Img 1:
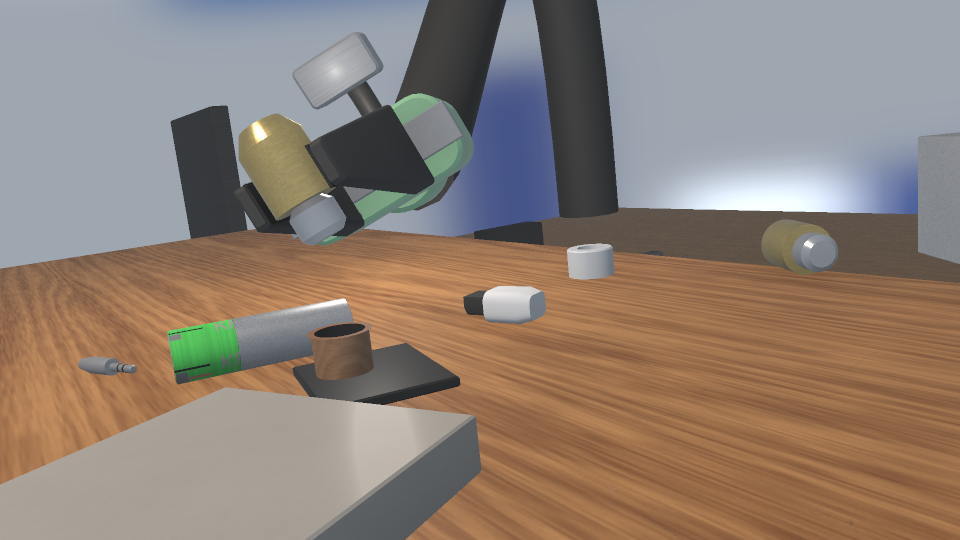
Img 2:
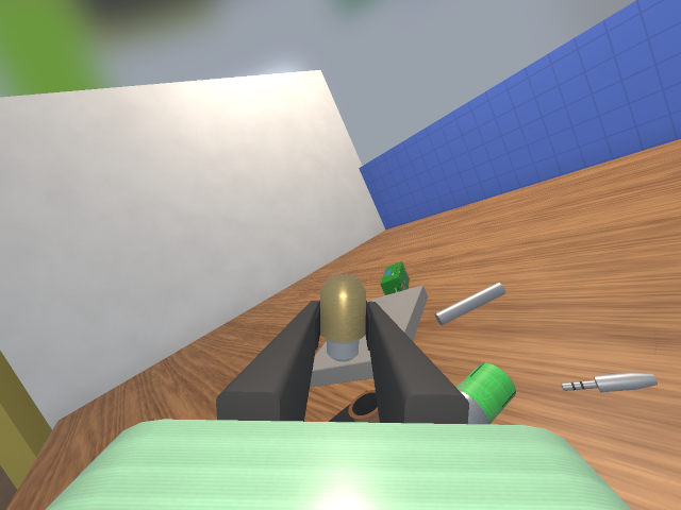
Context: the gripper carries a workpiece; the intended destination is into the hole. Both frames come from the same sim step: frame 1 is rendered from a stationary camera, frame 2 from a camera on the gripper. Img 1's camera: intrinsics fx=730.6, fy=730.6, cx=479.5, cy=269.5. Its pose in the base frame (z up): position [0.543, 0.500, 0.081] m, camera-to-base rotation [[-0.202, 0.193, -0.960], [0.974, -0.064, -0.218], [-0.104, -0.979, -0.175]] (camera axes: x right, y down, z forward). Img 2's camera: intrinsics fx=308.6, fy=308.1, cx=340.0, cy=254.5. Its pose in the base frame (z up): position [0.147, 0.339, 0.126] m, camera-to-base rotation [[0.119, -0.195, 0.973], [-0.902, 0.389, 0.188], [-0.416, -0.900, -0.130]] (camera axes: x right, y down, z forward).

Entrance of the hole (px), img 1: (339, 330)
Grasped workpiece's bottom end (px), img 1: (328, 236)
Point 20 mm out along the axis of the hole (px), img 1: (331, 275)
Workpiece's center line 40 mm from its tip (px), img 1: (267, 138)
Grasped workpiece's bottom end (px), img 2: (342, 356)
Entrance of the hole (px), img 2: (366, 403)
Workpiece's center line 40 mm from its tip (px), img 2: (343, 286)
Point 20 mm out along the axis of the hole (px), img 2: (352, 374)
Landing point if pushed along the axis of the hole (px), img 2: (367, 406)
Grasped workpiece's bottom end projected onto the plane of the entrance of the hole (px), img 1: (341, 328)
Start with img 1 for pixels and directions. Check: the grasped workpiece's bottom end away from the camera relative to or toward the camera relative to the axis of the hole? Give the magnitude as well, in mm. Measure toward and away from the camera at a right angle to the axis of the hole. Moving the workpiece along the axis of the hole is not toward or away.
Away, 3 mm
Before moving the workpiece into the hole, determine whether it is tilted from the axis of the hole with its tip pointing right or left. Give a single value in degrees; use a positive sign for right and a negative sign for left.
24
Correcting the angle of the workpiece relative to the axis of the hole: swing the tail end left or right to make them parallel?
Right
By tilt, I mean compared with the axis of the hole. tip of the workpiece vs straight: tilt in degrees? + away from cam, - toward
-9°
